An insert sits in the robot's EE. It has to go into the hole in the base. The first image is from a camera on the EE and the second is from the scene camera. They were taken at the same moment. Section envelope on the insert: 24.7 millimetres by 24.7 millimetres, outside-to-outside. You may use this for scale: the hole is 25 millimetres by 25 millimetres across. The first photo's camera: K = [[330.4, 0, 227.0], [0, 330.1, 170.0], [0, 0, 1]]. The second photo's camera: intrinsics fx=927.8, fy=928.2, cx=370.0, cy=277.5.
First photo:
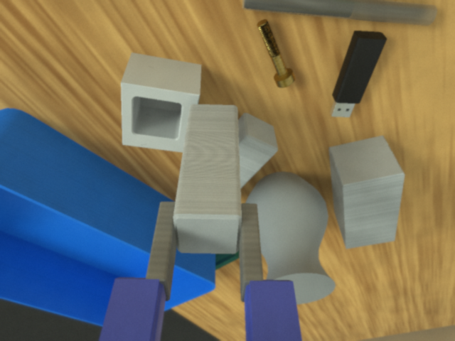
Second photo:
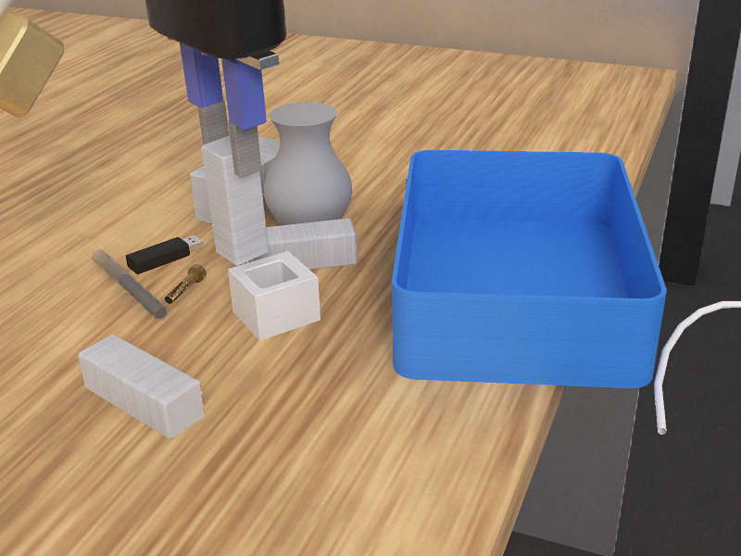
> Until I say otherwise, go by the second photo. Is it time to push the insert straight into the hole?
Not yet. Tilt the insert's back end 3° further from the camera, pivoting on its tip. Turn it 10° clockwise, as seen from its back end. Shift the insert 16.3 mm to the right and 25.9 mm nearer to the camera. Then push it straight in.
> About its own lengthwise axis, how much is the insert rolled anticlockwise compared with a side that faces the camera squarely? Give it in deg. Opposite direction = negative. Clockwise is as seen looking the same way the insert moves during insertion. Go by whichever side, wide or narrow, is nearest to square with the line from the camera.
31
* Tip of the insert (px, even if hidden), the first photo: [213, 123]
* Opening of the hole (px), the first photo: [156, 119]
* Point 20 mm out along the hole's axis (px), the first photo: [152, 144]
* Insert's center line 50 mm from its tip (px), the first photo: [210, 192]
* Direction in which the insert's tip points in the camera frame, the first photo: [0.00, -0.69, 0.72]
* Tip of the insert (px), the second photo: [242, 252]
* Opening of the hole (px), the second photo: [271, 273]
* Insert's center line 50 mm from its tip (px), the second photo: [233, 180]
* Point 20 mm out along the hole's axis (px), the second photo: [268, 244]
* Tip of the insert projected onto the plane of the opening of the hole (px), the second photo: [242, 255]
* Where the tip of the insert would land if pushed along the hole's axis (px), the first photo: [213, 120]
